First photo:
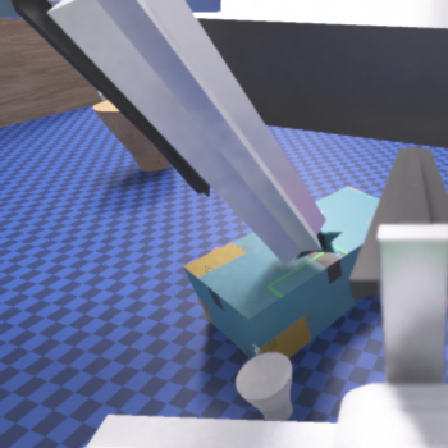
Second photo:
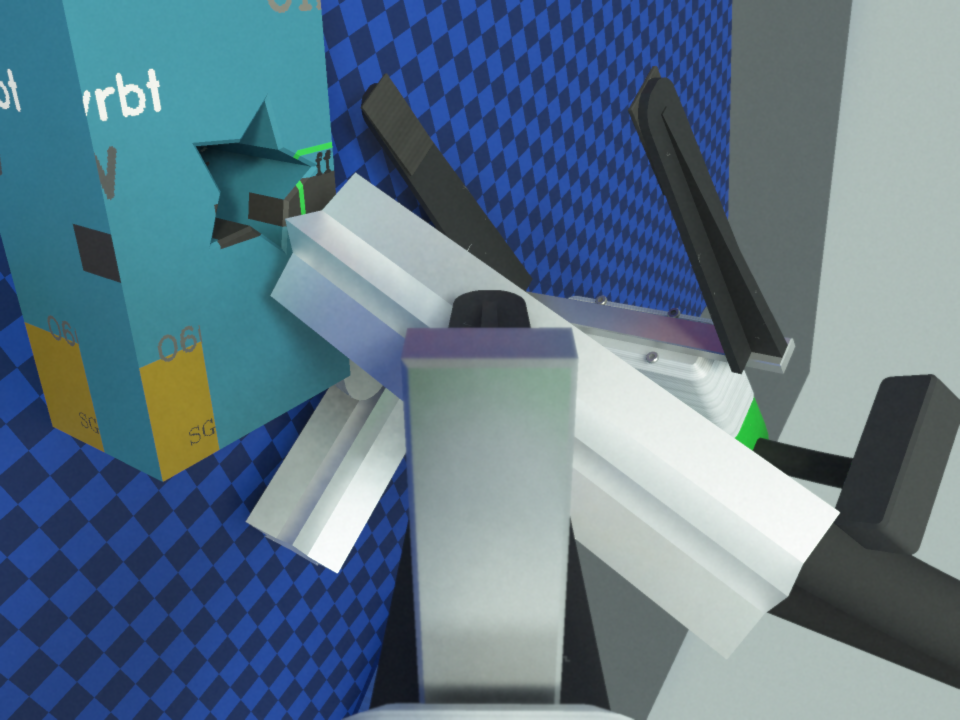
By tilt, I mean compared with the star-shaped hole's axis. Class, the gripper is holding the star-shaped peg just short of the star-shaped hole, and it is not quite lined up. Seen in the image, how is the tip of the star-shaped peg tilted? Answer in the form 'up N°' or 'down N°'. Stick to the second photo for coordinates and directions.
up 21°

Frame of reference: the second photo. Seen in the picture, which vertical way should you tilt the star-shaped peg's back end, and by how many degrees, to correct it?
Up, 21°

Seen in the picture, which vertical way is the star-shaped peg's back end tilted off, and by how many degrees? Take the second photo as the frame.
Down, 21°

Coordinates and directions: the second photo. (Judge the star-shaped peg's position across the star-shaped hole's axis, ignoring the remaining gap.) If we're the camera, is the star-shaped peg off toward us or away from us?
away from us

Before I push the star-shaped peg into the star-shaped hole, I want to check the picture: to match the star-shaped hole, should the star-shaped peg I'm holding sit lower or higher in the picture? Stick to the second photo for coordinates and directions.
higher

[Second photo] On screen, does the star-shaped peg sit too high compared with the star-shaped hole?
No

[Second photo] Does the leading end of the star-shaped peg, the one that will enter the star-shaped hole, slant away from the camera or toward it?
toward

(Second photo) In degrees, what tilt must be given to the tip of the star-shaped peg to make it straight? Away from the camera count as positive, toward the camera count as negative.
+8°

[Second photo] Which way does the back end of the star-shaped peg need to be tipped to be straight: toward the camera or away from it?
The back end needs to be tipped toward the camera.
